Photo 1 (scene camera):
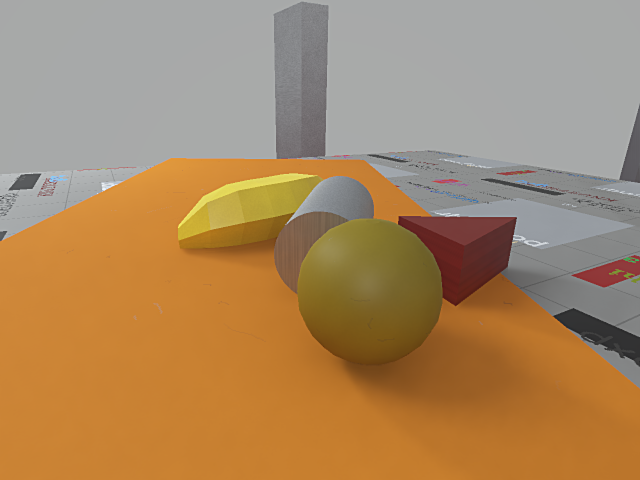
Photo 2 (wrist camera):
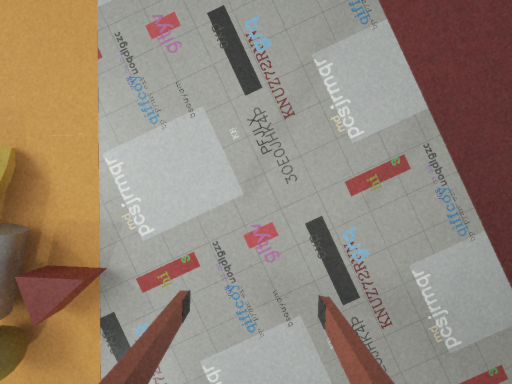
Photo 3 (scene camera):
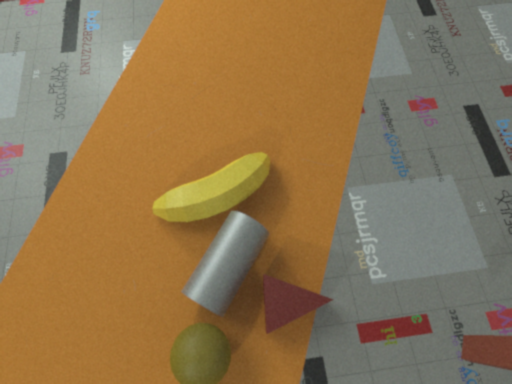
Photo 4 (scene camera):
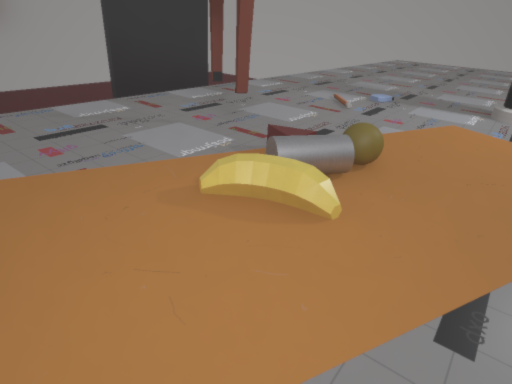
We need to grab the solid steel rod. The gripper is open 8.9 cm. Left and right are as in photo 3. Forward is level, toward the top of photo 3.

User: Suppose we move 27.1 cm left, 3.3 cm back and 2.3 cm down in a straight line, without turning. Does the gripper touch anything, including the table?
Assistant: Yes.
